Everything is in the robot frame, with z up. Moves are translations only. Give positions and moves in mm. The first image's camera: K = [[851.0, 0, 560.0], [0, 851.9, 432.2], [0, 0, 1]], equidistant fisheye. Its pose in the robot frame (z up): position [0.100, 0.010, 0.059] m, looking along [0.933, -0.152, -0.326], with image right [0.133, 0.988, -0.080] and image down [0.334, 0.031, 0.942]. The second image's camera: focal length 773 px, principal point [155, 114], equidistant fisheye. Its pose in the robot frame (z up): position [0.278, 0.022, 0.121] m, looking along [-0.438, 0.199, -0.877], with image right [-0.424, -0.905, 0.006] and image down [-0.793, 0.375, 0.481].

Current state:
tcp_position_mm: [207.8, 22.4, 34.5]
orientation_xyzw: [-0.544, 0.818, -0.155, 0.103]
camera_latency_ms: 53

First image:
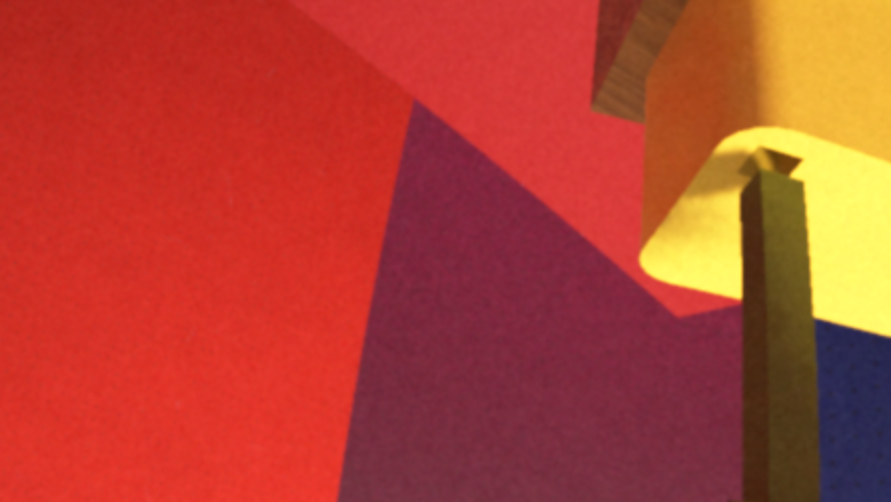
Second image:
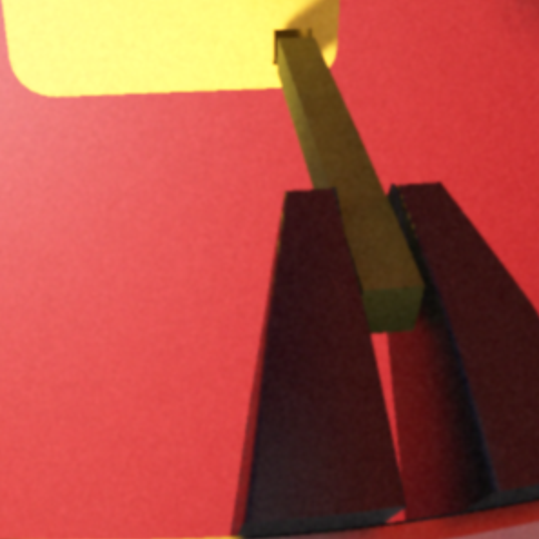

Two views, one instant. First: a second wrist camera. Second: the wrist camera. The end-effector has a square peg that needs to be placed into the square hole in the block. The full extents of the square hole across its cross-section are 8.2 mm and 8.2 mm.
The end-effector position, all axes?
[207.8, 22.4, 34.5]

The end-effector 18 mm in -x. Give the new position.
[189.8, 22.4, 34.5]

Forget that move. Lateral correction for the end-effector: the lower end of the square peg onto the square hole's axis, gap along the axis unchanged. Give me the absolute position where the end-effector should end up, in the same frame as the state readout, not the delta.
[207.8, 22.4, 34.5]

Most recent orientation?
[-0.544, 0.818, -0.155, 0.103]
